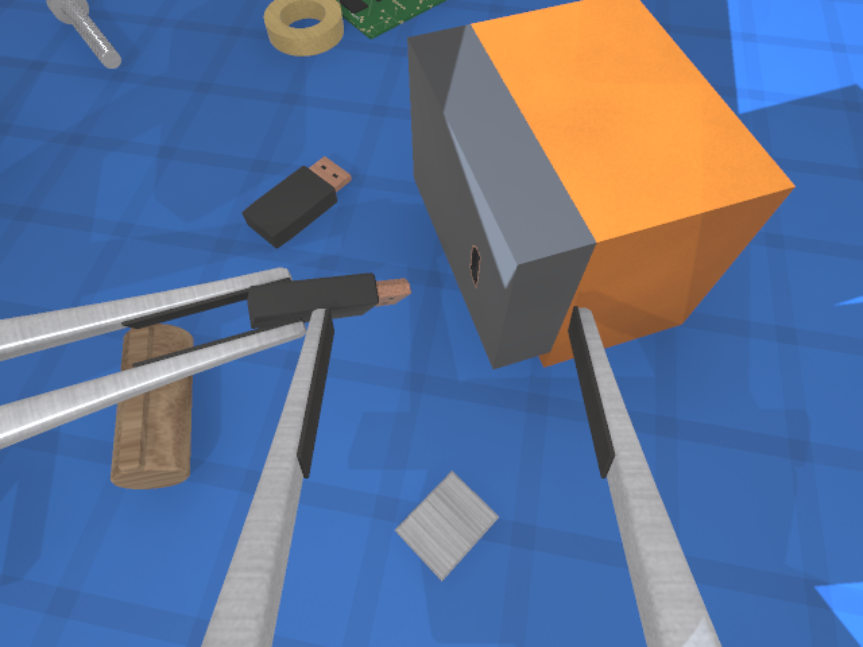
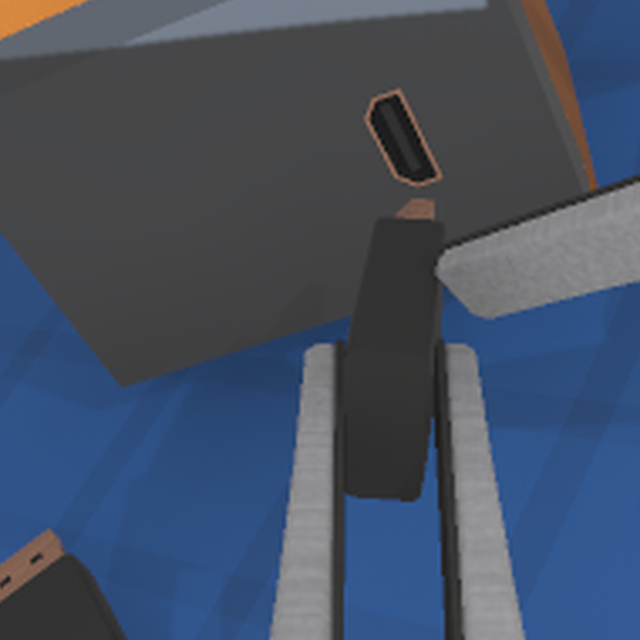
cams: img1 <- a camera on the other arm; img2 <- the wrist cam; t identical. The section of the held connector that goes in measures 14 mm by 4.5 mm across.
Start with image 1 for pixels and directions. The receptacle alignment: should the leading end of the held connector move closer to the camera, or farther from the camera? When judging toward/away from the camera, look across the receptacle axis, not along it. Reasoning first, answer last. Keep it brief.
Image 1: tip at [401, 290], receptacle at [474, 265]
Image 2: tip at [414, 251], receptacle at [400, 141]
Let g be the gap along the axis, d the offset away from image 1's camera, and s the offset downward in image 1
s ≈ 1.3 mm
In image 1 it looks 20.2 mm out along the axis: 0.97 g + 0.24 d = 20.2
In image 2 it looks 13.2 mm out along the axis: 0.58 g + 0.8 d + 0.16 s = 13.2
Solving: g = 20.5 mm, d = 1.4 mm
So: closer
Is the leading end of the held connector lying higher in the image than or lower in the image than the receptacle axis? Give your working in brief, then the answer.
Tip at [401, 290], receptacle at [474, 265]
Gap along the axis ≈ 20.5 mm
Pushed straight in, it lands at [474, 270]
Its miss has a component of 4.8 px down in the image
Scale that way ≈ 3.75 px/mm
Offset = 4.8 / 3.75 = 1.3 mm
So: lower
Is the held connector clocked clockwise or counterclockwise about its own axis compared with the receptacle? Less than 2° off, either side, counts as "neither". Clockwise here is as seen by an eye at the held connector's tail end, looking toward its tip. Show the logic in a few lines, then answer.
Across its tip, its midline runs from [400, 282] to [403, 299]
Matched to the receptacle, that would run from [399, 283] to [404, 297]
So it's rolled about 23° clockwise
So: clockwise
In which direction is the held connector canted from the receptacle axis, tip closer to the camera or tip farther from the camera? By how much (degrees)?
farther, 13°
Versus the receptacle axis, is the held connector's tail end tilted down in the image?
no
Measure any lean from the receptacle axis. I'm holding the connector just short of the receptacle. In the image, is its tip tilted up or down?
Down
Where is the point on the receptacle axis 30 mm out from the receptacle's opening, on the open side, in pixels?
[365, 295]
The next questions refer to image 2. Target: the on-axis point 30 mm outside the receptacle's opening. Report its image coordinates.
[407, 294]
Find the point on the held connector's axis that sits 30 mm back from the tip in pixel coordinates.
[391, 383]
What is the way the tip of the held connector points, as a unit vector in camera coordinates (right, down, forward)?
[0.12, -0.51, 0.85]
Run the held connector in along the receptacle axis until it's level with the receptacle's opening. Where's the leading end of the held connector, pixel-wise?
[408, 151]
